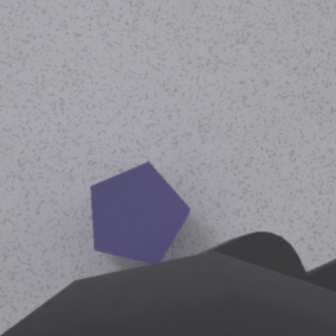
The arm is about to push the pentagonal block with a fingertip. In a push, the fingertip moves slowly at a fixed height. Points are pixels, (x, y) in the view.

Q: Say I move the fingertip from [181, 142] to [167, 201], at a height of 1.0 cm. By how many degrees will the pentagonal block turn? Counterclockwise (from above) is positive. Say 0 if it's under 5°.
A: -17
